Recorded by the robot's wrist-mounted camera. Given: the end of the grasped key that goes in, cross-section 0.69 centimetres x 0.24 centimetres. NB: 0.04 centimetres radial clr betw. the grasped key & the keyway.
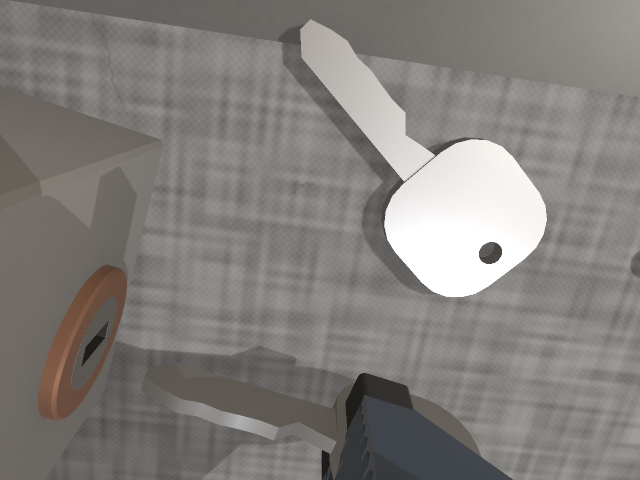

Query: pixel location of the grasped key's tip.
[145, 378]

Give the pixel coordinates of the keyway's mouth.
[95, 342]

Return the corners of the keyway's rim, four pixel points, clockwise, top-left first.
[109, 318], [105, 337], [80, 367], [85, 347]

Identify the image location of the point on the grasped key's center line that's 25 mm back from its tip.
[314, 426]

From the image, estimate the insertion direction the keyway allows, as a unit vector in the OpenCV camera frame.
[-0.94, -0.30, -0.12]

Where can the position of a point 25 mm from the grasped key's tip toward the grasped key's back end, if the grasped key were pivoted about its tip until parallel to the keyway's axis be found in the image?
[315, 424]

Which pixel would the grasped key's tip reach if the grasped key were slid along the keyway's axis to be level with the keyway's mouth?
[89, 363]

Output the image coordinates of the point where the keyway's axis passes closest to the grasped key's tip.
[151, 357]

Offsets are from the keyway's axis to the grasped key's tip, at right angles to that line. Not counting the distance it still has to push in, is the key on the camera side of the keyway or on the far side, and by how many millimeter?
On the far side, 1.6 mm.

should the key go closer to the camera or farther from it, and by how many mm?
closer to the camera, 1.6 mm

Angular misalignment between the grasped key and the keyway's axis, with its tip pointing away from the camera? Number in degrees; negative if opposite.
-1

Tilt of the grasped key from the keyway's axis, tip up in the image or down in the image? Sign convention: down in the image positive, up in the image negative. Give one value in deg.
-1

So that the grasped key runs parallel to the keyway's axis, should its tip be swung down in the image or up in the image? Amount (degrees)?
Down, 1 degree

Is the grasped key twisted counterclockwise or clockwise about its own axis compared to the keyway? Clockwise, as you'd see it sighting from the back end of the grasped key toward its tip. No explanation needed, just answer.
Counterclockwise
